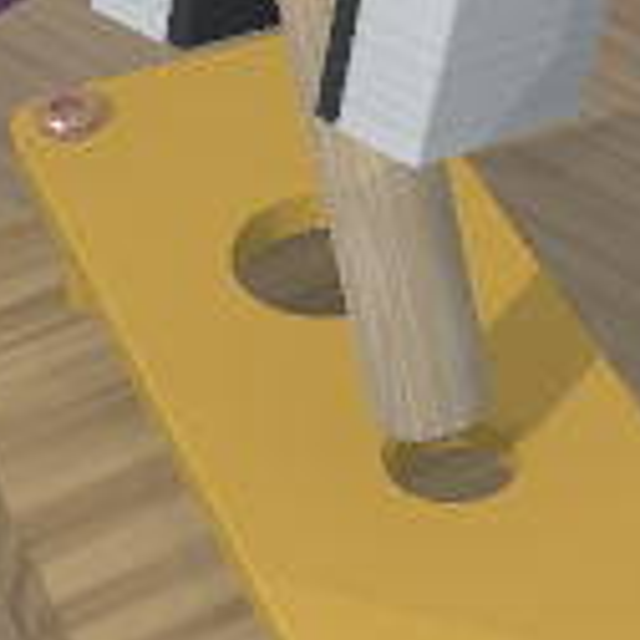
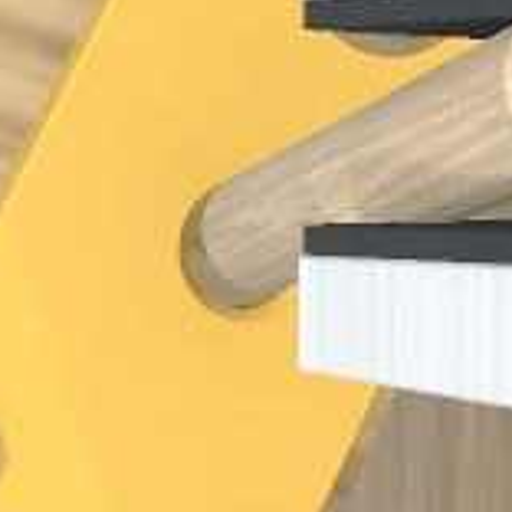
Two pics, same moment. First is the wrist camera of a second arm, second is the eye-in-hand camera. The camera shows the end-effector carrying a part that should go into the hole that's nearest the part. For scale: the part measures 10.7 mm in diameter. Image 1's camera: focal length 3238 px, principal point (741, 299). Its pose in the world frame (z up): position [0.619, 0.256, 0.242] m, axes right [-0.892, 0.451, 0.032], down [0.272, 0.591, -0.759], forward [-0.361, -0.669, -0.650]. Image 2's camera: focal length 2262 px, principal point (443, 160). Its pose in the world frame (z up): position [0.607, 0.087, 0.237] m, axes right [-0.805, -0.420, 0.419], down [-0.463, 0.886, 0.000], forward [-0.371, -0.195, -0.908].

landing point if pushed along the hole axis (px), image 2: (239, 232)
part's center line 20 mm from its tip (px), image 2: (339, 195)
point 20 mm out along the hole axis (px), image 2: (331, 257)
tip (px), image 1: (435, 417)
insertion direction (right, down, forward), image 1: [-0.03, 0.76, 0.65]
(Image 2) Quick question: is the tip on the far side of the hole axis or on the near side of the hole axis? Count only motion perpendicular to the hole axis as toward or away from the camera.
near side
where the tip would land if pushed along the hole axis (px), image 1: (436, 450)
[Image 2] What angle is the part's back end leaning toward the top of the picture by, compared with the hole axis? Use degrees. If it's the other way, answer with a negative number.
11
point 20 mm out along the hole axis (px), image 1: (448, 278)
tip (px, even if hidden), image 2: (254, 234)
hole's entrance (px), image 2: (248, 249)
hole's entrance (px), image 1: (455, 452)
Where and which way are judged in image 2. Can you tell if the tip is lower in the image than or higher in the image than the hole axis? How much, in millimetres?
1.4 mm higher
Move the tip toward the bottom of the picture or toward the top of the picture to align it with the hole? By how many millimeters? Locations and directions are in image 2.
1.4 mm down
